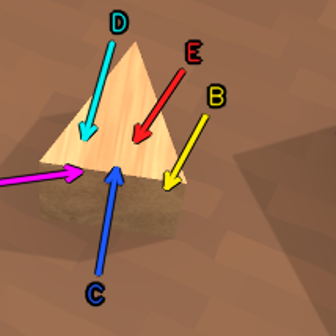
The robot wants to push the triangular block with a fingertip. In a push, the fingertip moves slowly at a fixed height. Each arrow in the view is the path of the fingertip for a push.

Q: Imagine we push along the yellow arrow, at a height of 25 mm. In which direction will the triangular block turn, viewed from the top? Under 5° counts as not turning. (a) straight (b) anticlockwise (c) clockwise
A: c

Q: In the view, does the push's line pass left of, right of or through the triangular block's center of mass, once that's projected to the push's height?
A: Right of it

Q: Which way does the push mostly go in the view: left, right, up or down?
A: down

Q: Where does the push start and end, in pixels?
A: From (205, 116) to (166, 187)
